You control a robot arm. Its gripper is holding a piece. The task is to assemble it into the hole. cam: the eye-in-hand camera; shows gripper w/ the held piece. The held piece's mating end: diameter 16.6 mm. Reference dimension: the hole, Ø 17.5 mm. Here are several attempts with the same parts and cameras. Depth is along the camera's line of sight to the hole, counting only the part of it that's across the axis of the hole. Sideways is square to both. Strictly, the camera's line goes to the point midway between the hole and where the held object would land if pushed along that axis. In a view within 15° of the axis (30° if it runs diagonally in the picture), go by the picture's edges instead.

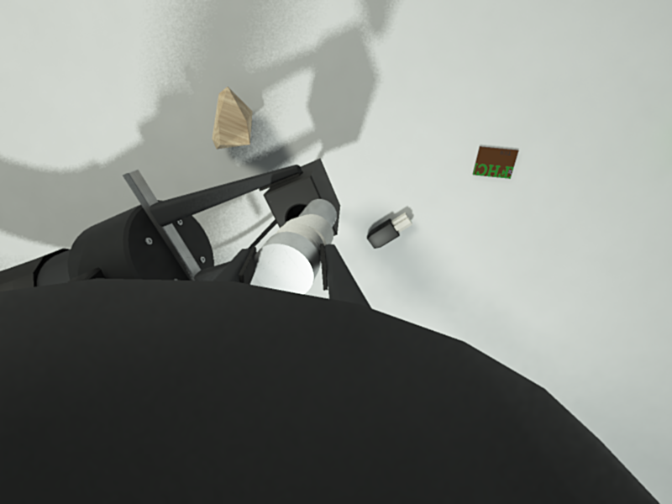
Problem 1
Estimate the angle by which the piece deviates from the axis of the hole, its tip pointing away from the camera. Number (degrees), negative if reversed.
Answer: -11.1
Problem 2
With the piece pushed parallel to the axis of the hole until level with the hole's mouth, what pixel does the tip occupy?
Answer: (324, 204)
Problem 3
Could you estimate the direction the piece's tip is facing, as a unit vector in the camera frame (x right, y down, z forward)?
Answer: [0.24, -0.50, 0.83]

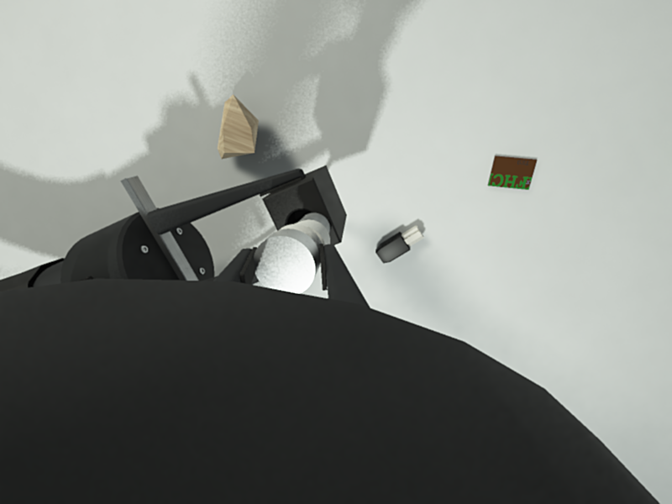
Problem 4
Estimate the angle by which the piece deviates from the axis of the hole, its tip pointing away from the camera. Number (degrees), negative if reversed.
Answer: -2.5
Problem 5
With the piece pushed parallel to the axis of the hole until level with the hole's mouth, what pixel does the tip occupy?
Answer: (315, 226)
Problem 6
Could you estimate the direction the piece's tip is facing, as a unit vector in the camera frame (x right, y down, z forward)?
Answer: [0.16, -0.33, 0.93]

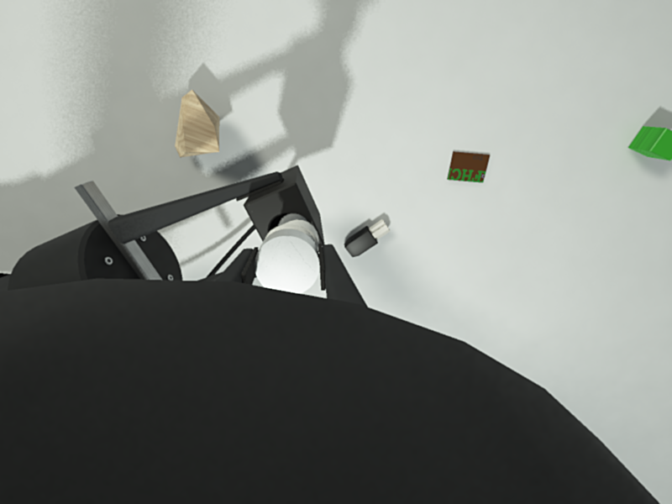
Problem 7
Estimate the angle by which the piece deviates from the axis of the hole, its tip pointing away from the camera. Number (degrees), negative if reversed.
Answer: 2.6
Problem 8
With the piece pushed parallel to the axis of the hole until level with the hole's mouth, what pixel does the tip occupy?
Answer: (294, 227)
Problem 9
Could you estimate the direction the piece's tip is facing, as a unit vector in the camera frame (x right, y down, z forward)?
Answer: [-0.07, -0.33, 0.94]

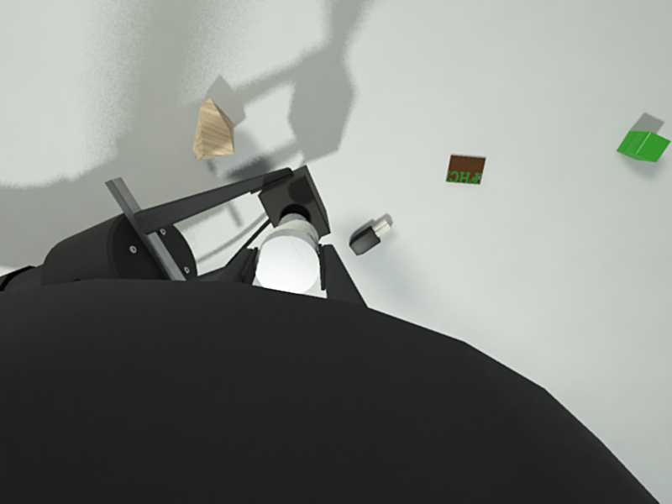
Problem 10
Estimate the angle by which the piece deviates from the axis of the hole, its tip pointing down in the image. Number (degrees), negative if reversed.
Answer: 0.0
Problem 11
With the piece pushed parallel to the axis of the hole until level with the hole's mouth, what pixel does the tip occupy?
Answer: (295, 219)
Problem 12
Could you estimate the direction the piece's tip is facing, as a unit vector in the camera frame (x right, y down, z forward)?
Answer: [-0.07, -0.33, 0.94]

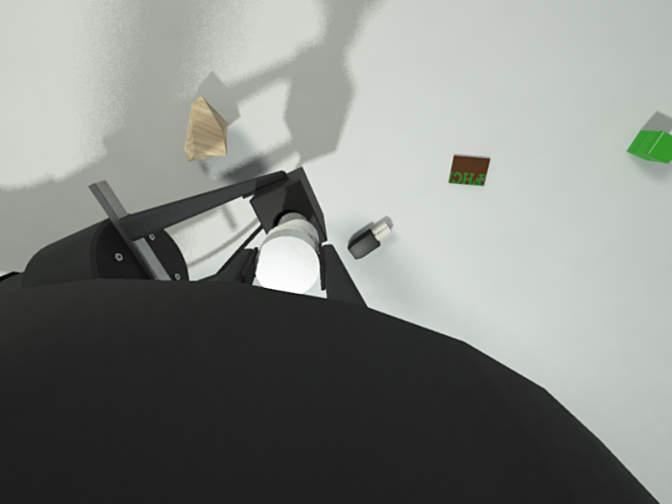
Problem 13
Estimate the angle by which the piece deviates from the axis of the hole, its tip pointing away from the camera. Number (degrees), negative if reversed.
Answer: 0.0
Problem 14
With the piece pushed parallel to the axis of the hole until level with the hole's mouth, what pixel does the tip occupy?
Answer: (294, 223)
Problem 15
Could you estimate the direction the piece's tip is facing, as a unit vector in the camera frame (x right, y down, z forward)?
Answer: [-0.07, -0.34, 0.94]

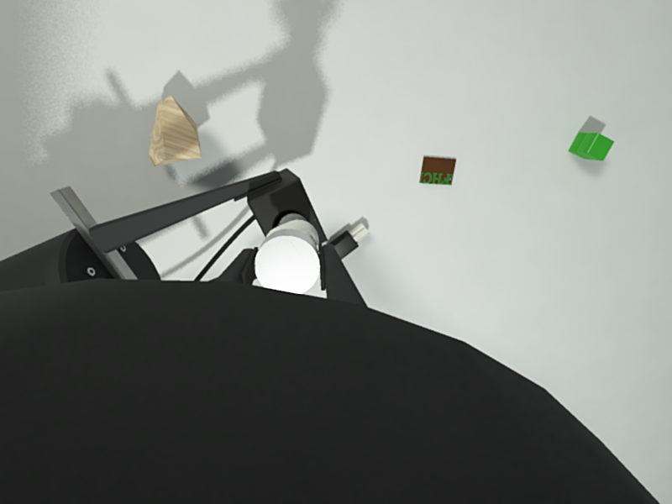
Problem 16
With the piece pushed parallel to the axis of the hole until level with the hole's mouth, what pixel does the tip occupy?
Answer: (293, 227)
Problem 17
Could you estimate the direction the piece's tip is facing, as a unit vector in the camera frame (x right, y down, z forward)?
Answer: [-0.07, -0.33, 0.94]

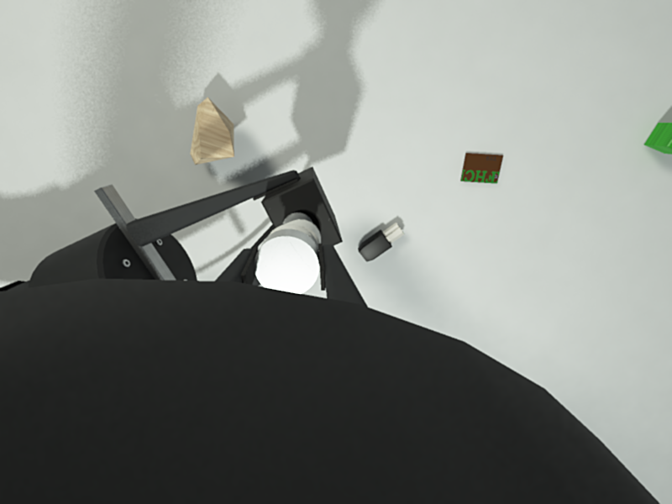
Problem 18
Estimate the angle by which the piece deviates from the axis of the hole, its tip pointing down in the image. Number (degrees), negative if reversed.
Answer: -0.8
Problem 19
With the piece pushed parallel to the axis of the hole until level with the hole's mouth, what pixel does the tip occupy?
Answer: (298, 227)
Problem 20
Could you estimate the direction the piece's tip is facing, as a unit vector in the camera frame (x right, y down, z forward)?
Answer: [-0.02, -0.34, 0.94]

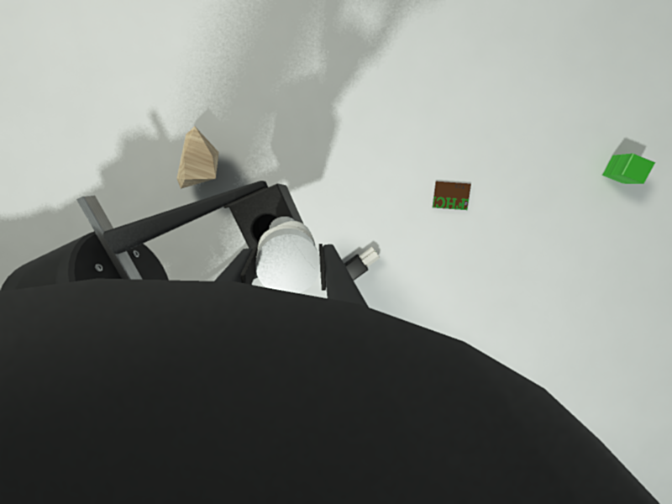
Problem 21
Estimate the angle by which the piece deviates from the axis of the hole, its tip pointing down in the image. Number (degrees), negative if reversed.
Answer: -6.9
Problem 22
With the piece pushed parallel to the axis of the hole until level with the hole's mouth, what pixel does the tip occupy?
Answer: (286, 229)
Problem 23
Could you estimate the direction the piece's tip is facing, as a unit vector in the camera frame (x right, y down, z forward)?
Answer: [-0.17, -0.29, 0.94]
